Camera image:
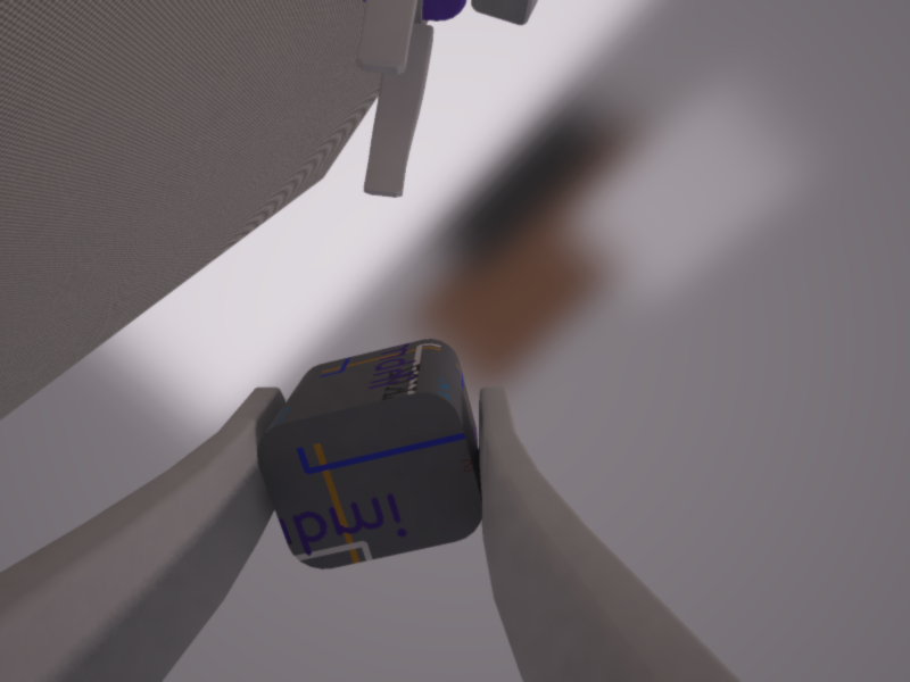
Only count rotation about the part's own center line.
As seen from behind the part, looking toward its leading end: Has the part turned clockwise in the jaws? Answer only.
No
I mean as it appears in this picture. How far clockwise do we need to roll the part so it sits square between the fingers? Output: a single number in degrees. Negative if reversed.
14
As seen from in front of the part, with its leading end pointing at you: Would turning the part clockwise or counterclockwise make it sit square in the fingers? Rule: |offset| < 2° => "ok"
Counterclockwise
